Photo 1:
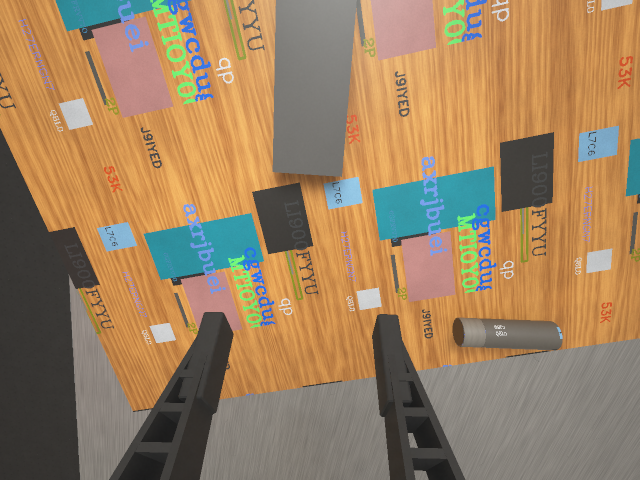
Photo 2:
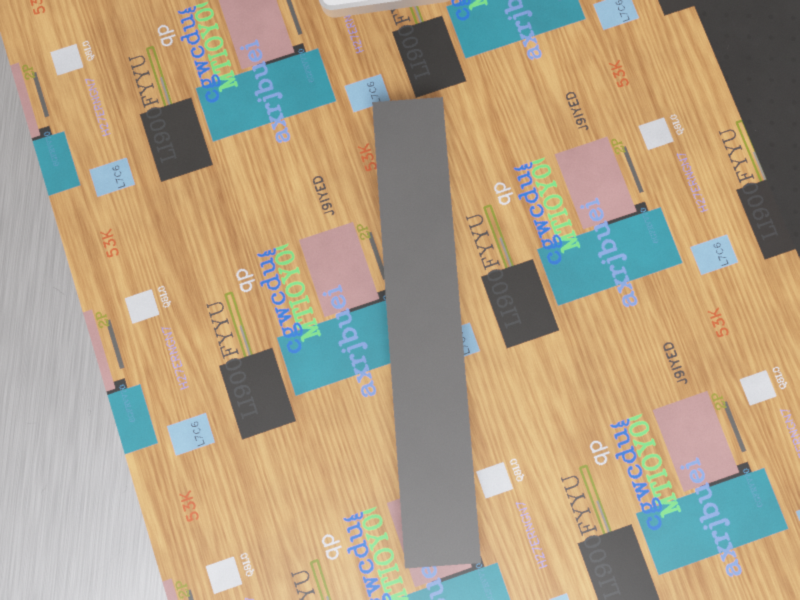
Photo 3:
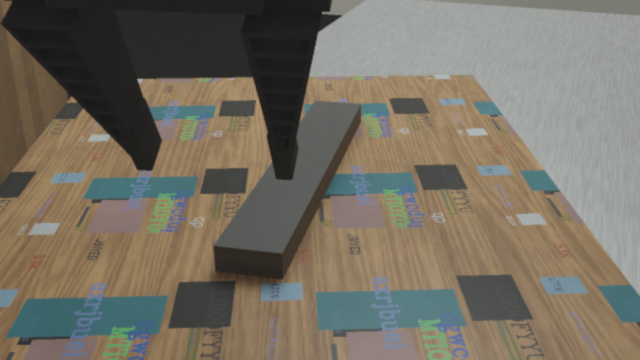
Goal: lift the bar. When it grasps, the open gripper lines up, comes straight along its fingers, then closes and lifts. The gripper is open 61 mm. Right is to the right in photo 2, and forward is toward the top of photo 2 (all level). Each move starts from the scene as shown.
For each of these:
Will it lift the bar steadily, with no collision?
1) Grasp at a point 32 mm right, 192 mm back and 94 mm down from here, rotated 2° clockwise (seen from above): No
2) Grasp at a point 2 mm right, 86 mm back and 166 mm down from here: No
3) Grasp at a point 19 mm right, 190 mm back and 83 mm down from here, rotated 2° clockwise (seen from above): Yes
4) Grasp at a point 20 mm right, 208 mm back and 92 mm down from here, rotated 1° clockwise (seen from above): Yes
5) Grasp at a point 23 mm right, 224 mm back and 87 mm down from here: Yes
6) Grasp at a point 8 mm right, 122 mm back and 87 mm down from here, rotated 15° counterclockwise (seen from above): No
